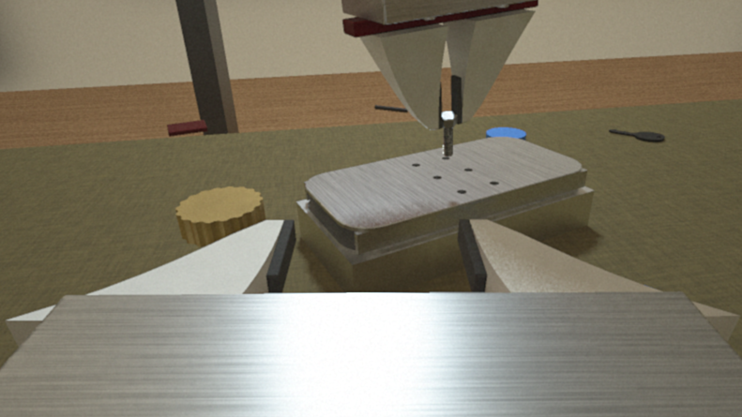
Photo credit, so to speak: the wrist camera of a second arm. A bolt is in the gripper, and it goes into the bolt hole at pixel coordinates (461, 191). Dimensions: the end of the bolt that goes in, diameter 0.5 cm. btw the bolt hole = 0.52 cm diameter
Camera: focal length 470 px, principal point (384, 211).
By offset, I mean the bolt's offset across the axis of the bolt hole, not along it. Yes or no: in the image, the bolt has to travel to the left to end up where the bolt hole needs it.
No
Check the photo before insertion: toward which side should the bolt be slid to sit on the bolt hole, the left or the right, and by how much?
The right, 7.8 mm
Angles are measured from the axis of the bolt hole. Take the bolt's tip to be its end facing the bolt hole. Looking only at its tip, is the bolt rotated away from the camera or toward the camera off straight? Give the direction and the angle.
Away from the camera, 16°
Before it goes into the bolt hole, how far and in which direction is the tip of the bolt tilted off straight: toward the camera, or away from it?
16° away from the camera
